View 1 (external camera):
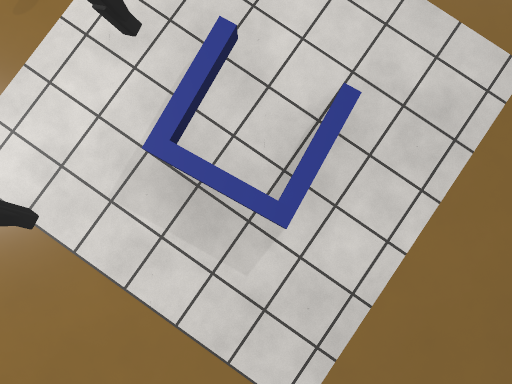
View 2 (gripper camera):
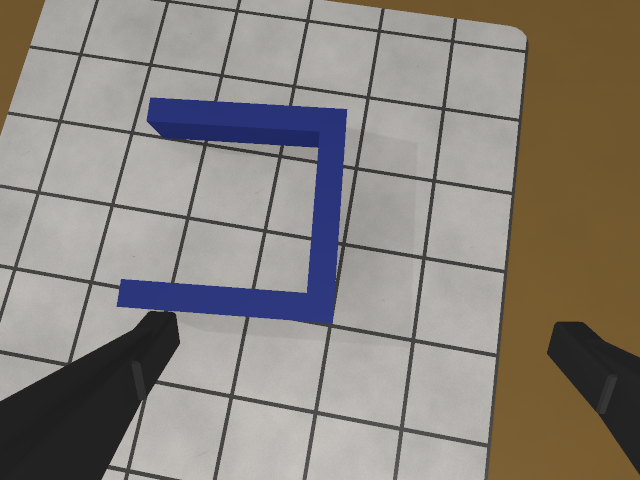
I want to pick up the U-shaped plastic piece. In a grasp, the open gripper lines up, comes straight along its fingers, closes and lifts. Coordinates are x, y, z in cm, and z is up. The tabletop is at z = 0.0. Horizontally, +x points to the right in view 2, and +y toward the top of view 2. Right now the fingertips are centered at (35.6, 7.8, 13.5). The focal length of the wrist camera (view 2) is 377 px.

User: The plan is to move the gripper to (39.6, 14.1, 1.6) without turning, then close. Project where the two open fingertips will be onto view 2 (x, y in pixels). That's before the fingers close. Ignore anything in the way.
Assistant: (322, 212) and (492, 215)

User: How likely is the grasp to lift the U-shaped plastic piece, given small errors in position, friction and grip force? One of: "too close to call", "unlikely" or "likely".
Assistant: unlikely
